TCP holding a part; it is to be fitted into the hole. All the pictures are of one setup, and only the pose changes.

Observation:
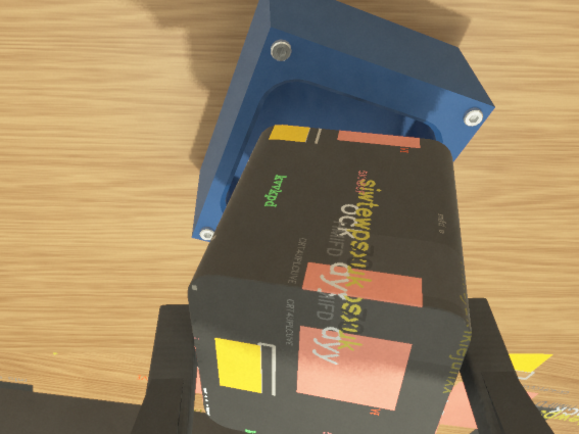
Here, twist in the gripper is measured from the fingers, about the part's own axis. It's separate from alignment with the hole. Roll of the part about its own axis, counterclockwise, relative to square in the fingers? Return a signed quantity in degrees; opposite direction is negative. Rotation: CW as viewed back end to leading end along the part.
-1
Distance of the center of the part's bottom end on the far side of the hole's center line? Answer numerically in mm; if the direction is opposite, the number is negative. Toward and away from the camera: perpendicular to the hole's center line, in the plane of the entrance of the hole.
-6.2
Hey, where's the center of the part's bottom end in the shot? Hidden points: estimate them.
(345, 211)
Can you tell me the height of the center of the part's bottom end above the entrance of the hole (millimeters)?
26.4

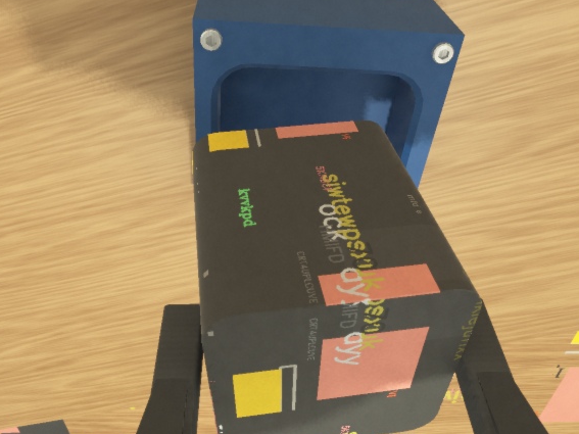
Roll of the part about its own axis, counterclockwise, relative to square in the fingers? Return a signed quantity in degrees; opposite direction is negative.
0
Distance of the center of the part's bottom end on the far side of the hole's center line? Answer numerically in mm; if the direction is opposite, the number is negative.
+2.9
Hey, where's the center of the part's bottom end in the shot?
(288, 204)
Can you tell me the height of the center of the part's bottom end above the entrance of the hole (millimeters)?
18.9

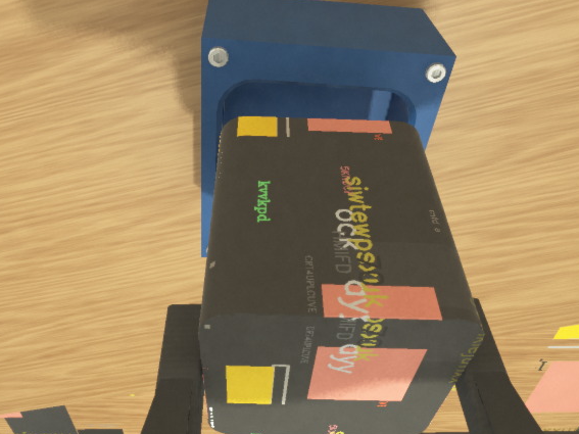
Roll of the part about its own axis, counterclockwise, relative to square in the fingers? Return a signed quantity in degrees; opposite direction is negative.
-3
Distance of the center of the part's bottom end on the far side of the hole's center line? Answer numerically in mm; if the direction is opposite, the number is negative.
-8.4
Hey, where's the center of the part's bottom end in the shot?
(312, 194)
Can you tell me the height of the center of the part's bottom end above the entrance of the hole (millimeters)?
25.8

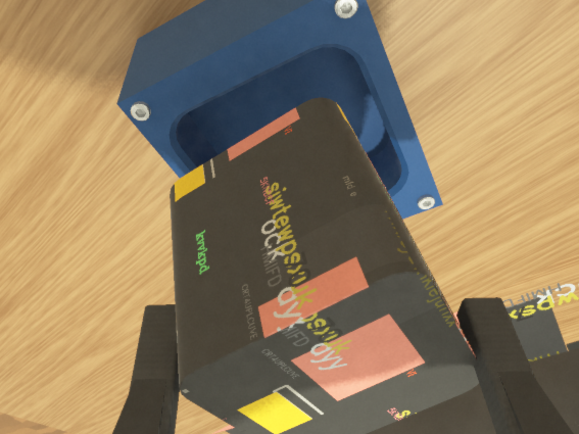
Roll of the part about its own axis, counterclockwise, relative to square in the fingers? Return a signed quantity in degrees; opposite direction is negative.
+30
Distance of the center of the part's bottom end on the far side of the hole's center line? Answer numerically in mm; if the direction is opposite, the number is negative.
+2.2
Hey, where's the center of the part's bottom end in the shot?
(287, 202)
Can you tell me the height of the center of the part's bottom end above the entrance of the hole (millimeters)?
19.7
